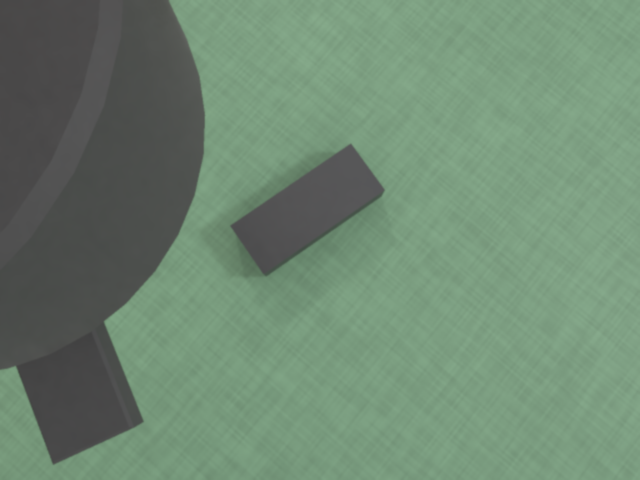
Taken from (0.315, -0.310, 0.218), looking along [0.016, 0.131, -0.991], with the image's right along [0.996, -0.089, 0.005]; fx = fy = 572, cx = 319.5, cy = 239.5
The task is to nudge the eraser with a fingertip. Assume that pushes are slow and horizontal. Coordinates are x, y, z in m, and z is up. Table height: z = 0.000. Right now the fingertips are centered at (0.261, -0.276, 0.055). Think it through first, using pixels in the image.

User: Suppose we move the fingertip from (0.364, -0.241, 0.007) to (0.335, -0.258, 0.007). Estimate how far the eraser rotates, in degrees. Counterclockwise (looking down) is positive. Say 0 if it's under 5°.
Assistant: Center of mass: (308, 210)
Path: (430, 124) to (359, 173)
The line of the push goes through the center of mass.
That leaves almost no lever to turn it.
Answer: 0
